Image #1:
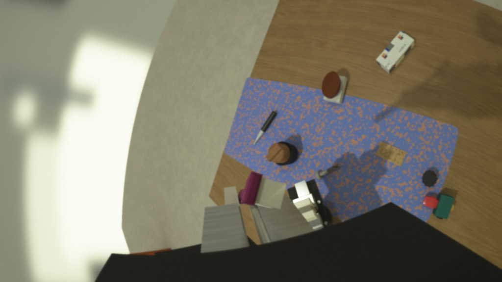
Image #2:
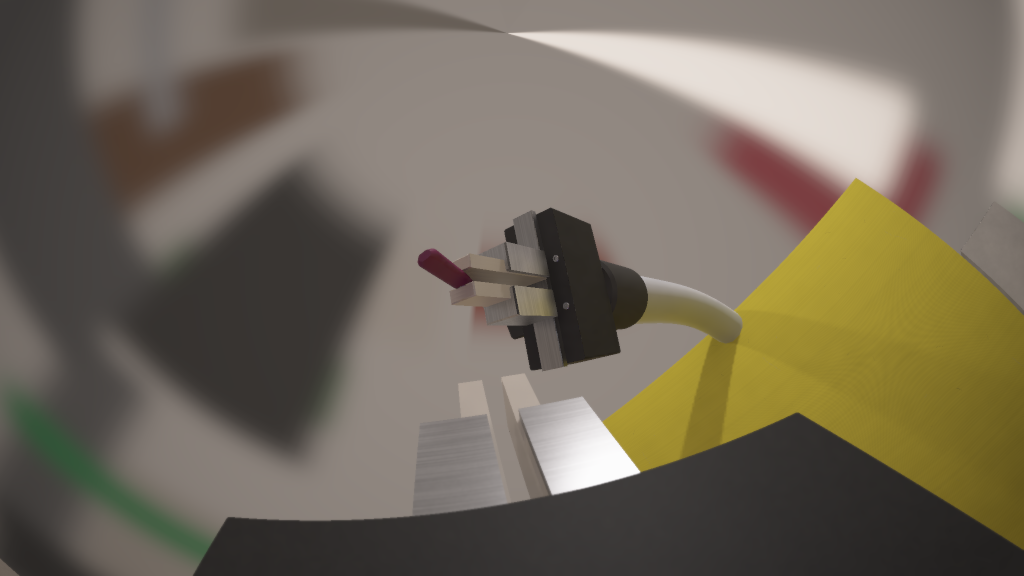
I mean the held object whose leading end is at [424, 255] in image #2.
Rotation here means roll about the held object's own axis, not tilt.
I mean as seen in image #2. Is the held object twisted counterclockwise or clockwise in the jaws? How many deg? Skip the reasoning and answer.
Counterclockwise, 25 degrees
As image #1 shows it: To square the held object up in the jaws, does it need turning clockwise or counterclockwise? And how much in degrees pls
Counterclockwise, 25 degrees
